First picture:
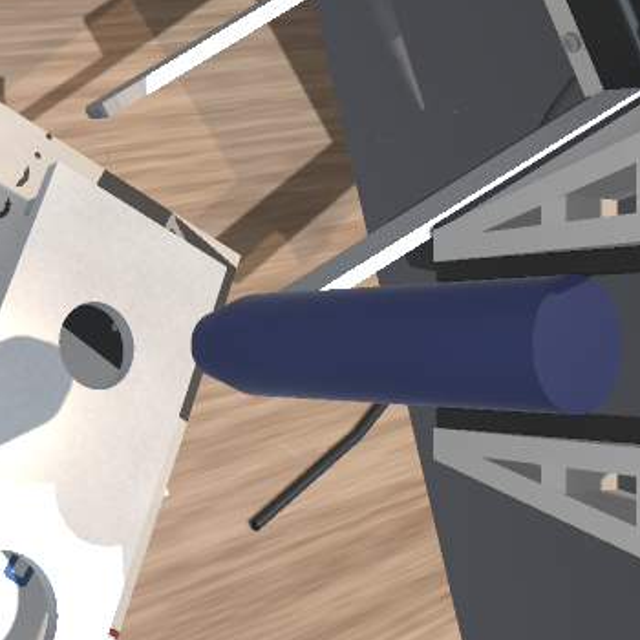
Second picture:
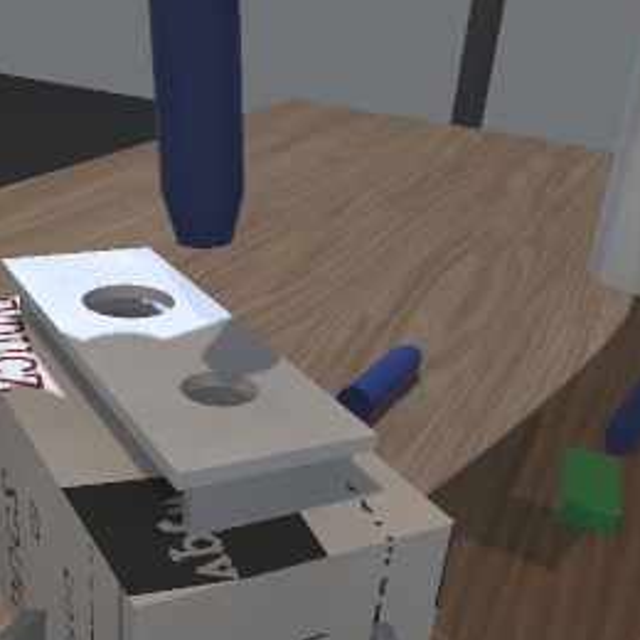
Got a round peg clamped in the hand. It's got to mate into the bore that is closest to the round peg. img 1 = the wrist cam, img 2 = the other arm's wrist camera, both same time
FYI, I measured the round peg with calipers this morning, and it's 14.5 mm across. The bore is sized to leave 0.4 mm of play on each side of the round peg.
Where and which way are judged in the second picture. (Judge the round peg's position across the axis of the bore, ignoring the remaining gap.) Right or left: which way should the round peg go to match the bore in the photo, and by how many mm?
Right, 4 mm

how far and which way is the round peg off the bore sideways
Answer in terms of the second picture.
4 mm left

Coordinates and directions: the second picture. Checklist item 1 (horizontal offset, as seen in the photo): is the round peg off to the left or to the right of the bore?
Left

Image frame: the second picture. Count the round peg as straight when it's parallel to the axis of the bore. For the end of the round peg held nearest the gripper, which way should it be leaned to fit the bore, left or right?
right

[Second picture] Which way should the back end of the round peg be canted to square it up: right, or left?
It should be canted right.

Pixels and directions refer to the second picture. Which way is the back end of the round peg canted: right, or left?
It's canted left.

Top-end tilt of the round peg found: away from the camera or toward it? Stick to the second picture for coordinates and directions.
The top end is tilted 3.6° away from the camera.
